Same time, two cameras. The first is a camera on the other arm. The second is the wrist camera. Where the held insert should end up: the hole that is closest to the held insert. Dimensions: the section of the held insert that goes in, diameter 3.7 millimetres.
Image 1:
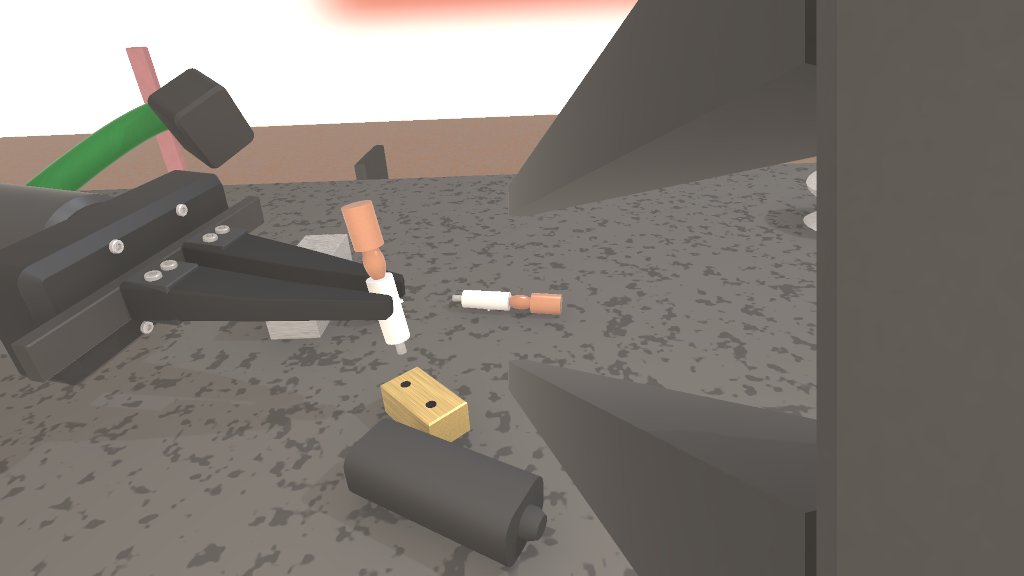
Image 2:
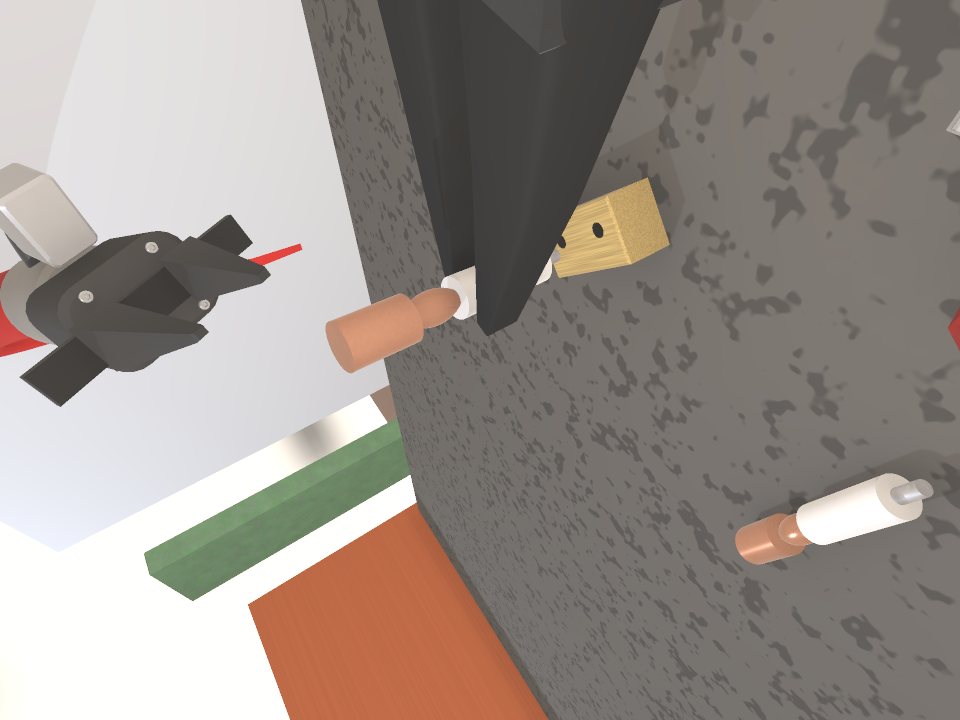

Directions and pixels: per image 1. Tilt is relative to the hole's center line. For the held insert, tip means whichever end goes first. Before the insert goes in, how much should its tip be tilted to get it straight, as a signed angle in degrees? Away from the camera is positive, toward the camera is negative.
+8°
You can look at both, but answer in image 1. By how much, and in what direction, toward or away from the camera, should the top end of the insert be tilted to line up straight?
8° toward the camera
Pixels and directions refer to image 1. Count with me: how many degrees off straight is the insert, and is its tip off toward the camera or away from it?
8 degrees, toward the camera.
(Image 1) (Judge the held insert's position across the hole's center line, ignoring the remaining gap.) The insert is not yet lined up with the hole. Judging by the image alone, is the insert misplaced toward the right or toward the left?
Toward the right
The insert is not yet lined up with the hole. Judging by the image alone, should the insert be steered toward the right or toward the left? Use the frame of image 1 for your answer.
Toward the left
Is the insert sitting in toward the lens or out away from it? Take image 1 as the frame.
out
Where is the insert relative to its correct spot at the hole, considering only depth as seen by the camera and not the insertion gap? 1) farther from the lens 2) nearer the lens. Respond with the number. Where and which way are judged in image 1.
1
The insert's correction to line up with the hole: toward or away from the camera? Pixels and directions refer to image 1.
Toward
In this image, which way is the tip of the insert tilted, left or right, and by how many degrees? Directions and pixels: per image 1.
Right, 7 degrees
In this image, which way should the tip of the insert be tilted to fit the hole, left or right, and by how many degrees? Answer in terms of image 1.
Left, 7 degrees
